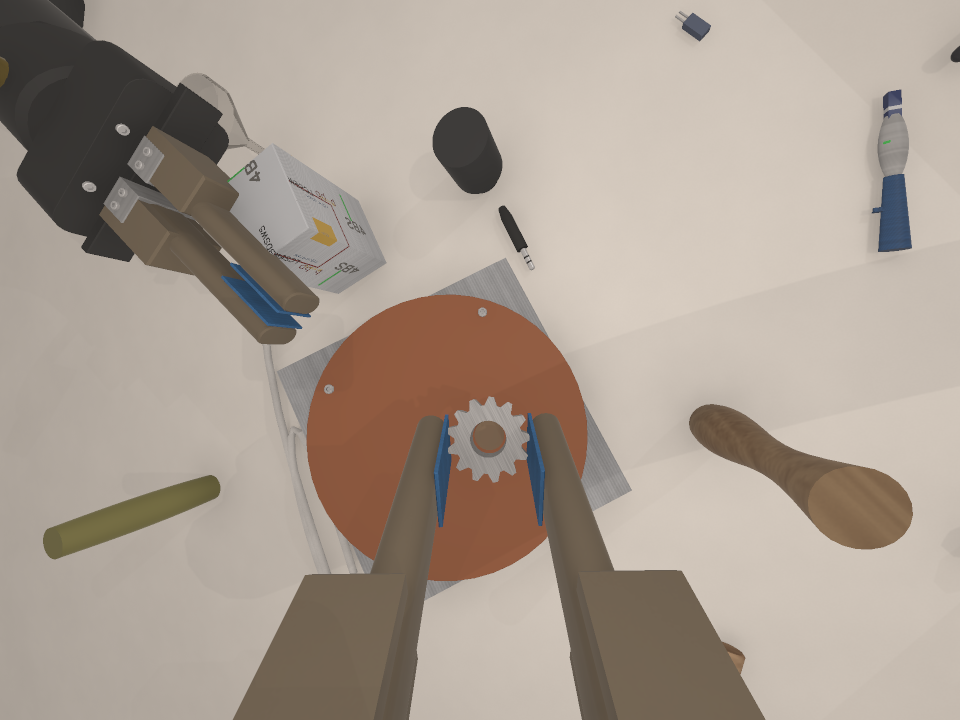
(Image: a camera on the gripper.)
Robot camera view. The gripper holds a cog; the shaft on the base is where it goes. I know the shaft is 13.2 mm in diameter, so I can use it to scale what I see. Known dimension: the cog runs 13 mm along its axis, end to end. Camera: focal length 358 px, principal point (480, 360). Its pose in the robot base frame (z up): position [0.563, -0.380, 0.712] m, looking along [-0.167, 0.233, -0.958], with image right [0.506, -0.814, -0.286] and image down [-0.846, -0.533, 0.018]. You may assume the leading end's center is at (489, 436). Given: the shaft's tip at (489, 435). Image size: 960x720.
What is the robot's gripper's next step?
Tilt the cog's rear end 2 deg to the right, pivoting on its leading end. Then slide it straight on.

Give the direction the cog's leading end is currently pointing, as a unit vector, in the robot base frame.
[-0.24, 0.12, -0.96]

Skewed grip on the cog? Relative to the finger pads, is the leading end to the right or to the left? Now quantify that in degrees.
Right, 2 deg

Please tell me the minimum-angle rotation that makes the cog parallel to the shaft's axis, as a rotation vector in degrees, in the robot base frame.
[2, 1, 0]
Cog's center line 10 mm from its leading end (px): (488, 438)
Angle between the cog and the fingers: 29 deg
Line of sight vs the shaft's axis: 5 deg
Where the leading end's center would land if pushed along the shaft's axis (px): (489, 435)
